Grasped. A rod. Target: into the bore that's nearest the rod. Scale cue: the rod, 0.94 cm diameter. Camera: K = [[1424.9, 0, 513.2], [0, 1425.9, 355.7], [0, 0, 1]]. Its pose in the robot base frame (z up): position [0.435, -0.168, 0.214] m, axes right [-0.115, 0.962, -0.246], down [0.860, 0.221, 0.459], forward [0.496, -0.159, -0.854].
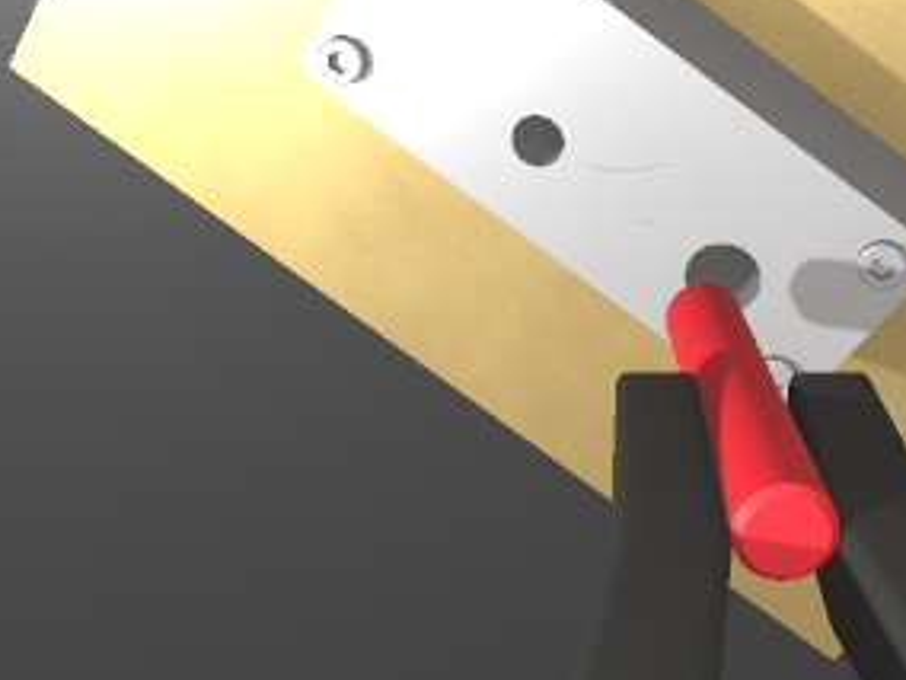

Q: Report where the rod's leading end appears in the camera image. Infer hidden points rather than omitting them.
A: (702, 316)
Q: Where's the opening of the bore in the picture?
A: (722, 278)
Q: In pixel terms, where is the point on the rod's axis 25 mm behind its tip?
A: (730, 391)
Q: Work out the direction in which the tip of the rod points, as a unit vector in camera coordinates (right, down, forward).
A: [0.00, -0.35, 0.94]
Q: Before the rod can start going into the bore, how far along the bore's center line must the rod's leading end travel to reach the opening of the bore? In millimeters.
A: 16 mm
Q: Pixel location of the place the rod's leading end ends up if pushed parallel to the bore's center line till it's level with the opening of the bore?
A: (718, 263)
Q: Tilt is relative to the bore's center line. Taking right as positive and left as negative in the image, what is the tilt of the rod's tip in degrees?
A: -12°
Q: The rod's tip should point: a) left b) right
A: b
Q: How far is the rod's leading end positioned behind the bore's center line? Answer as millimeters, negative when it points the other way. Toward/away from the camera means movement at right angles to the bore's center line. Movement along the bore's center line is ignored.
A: -2
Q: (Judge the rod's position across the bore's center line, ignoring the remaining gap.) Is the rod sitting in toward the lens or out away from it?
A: in
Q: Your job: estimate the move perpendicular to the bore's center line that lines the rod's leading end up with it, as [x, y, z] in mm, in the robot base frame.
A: [2.1, 1.0, 0.0]
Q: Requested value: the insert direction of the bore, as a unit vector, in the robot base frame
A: [0.00, 0.00, -1.00]
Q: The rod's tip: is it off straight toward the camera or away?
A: Away, by 11°.
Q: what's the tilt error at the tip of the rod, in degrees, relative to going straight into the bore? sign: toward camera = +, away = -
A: -11°
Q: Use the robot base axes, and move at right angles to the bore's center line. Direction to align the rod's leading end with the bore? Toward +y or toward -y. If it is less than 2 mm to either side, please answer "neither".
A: neither
